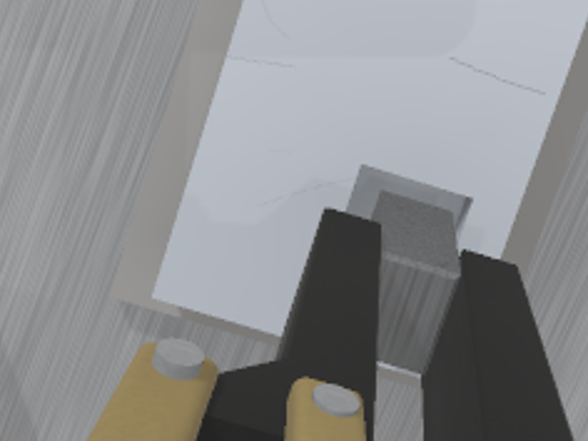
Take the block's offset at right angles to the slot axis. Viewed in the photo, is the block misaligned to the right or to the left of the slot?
Right
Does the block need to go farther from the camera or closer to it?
Farther from the camera, by 2.9 mm.
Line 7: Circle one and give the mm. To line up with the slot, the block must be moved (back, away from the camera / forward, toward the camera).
Back, away from the camera, 2.9 mm
